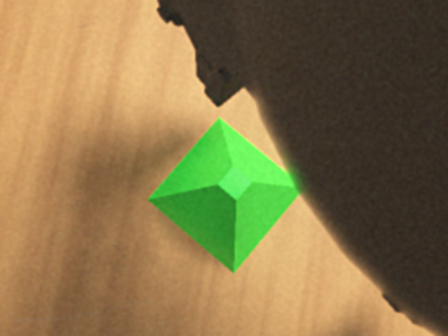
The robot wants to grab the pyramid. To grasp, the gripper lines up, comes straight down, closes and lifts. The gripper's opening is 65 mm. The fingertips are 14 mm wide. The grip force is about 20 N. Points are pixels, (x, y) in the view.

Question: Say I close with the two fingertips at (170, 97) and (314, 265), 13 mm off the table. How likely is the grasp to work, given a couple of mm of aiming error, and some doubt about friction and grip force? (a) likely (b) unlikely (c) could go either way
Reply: c
